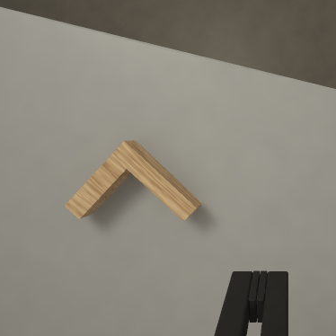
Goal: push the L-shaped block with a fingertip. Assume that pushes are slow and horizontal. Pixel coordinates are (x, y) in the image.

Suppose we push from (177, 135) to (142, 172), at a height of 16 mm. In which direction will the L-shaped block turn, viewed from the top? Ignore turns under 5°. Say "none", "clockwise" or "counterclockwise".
none
